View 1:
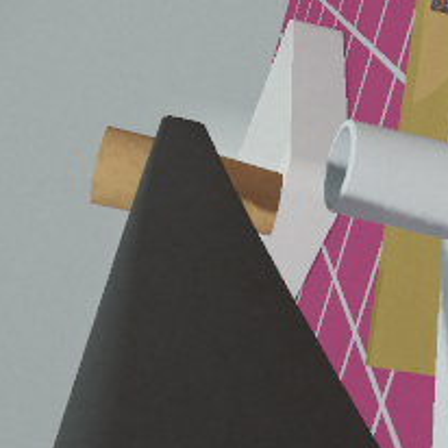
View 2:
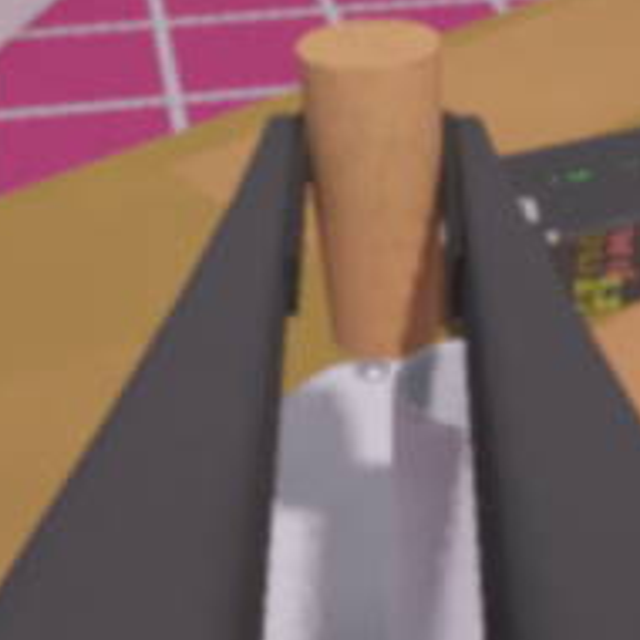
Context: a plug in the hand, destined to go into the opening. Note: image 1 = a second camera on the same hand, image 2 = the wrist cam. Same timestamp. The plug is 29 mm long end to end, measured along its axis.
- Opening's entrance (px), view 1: (337, 164)
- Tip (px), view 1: (276, 204)
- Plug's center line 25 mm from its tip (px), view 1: (125, 170)
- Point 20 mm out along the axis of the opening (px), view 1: (216, 136)
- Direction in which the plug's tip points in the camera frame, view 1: [0.97, 0.21, -0.08]
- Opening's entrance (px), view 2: (468, 385)
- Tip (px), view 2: (385, 332)
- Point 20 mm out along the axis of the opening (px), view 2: (473, 208)
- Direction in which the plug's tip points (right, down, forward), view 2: [0.06, 0.96, 0.28]
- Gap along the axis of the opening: 8.0 mm
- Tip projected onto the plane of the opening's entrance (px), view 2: (385, 401)
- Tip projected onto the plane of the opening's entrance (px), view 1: (324, 215)
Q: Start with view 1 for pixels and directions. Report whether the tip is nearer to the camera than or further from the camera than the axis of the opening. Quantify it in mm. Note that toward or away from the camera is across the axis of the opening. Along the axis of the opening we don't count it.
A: Further, 1.7 mm
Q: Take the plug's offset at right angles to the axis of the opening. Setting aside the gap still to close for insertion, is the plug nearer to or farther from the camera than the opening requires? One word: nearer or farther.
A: farther
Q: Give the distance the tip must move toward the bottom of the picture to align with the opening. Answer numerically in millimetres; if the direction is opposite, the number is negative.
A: -8.5
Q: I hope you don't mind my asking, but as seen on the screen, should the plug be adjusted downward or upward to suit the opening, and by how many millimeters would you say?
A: Upward, 8.5 mm
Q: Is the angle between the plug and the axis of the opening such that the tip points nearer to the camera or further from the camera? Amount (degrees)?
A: Nearer, 6°
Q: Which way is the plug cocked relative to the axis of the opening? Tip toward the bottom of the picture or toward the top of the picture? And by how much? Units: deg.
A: Up, 1°
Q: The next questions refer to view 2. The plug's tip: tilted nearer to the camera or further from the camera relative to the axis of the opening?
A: Nearer
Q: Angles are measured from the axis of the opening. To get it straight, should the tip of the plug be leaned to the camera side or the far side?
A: Lean it 4° to the far side.
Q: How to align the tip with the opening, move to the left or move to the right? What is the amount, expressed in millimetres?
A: Right, 8.1 mm
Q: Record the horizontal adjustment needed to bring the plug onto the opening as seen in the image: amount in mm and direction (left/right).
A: 8.1 mm right
